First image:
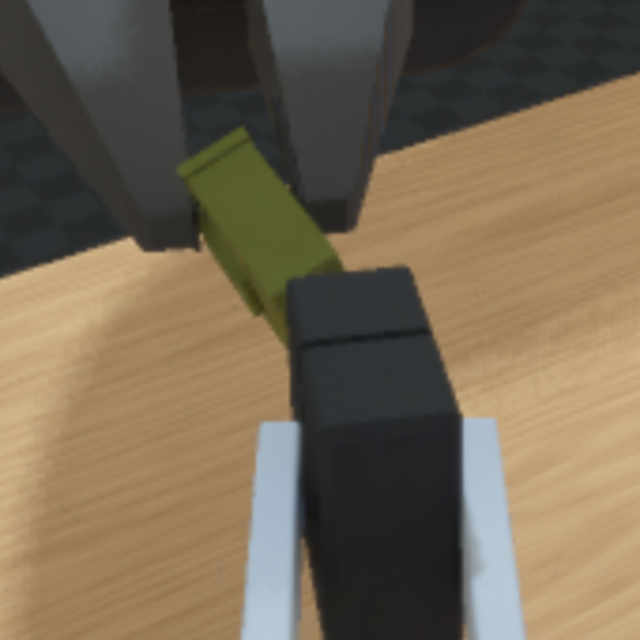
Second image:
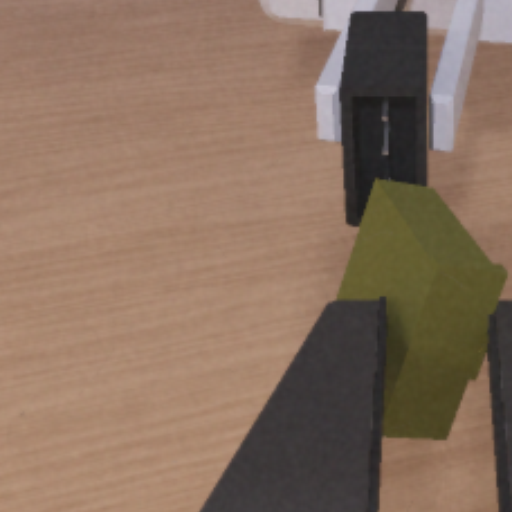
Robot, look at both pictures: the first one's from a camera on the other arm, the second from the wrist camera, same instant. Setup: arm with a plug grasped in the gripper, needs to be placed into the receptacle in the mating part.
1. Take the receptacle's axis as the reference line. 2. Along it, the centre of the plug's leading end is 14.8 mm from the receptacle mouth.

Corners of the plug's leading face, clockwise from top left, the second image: [374, 177], [432, 186], [386, 322], [329, 316]
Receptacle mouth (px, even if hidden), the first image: [351, 380]
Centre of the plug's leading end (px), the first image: [333, 335]
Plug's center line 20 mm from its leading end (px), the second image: [430, 335]

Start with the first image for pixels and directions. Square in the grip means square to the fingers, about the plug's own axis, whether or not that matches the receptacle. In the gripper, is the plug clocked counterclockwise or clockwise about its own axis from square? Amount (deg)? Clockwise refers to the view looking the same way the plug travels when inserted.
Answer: Clockwise, 19.0°

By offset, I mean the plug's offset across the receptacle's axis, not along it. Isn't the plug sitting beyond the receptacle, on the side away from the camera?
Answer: Yes
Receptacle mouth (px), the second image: [385, 159]
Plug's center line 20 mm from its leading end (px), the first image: [255, 228]
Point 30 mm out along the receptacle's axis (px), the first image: [312, 226]

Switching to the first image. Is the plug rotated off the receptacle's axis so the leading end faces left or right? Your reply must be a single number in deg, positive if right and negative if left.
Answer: 17.4

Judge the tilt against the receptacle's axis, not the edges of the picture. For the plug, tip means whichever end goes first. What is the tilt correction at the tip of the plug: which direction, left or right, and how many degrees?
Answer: Left, 17.4°
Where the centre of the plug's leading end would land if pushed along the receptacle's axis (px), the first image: [355, 420]

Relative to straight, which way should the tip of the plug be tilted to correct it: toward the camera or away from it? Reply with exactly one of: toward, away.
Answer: toward
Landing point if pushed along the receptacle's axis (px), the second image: [384, 185]

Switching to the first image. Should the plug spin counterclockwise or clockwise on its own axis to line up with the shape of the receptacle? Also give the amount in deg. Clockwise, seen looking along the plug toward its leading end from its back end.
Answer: Counterclockwise, 20.7°

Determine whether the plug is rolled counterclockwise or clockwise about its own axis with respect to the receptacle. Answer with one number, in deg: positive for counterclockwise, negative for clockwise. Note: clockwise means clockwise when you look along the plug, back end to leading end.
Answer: -20.7
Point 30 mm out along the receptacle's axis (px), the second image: [376, 304]
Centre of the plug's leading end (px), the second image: [380, 251]

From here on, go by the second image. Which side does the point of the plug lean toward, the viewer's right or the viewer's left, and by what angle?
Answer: The viewer's left, 18.8°

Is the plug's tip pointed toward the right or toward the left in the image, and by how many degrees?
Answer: Toward the left, 18.8°
